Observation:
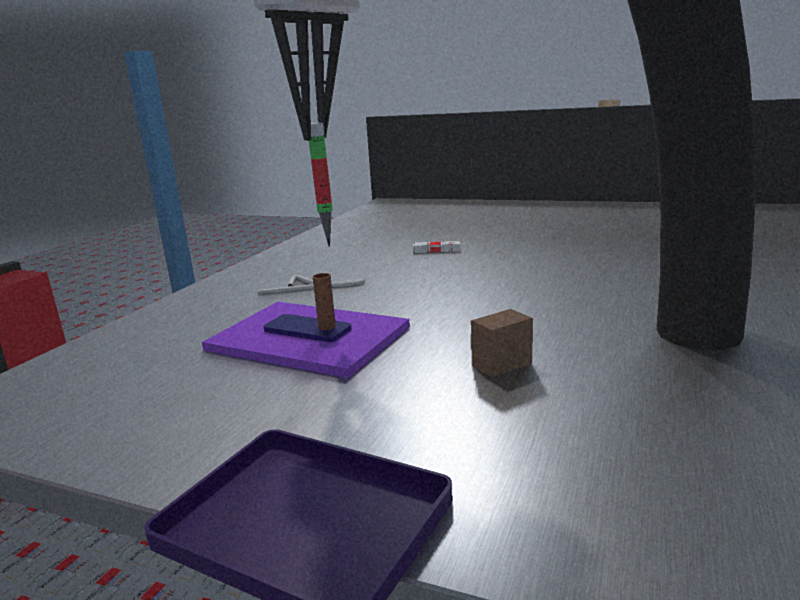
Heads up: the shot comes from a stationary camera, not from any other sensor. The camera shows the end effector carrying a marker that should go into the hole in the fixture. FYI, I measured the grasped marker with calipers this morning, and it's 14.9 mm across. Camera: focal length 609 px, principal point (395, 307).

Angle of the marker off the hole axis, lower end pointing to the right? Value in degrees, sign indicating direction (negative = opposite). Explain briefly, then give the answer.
Lower end at (329, 246)
50 mm back along its center line: (323, 195)
If it were straight, that would be at (324, 195)
The difference has a component of 0.8 px to the left
At about 1.06 px/mm, that's 0.8 / 1.06 = 0.8 mm
Its back end leans asin(0.8 / 50) = 1° that way, so its lower end points to the right
Answer: +1
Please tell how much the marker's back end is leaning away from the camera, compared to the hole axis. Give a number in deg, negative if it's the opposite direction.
-1
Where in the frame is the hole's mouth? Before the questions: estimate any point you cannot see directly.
(321, 275)
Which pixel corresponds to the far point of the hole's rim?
(321, 273)
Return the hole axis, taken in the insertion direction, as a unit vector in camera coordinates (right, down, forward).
[0.06, 0.93, 0.35]
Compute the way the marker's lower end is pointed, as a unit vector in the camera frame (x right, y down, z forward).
[0.08, 0.93, 0.37]
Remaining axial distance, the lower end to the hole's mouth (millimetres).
30.7 mm
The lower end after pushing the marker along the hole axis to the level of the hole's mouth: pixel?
(332, 276)
